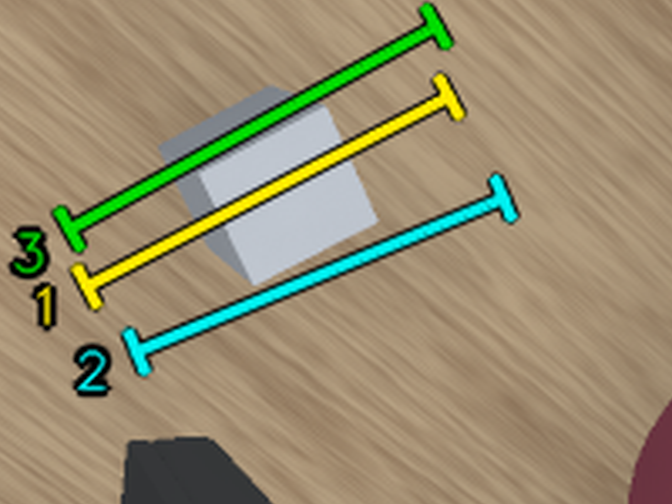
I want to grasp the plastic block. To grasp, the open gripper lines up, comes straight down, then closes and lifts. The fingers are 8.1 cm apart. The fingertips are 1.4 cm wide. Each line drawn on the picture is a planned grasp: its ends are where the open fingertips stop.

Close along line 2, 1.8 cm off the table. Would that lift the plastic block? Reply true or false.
false
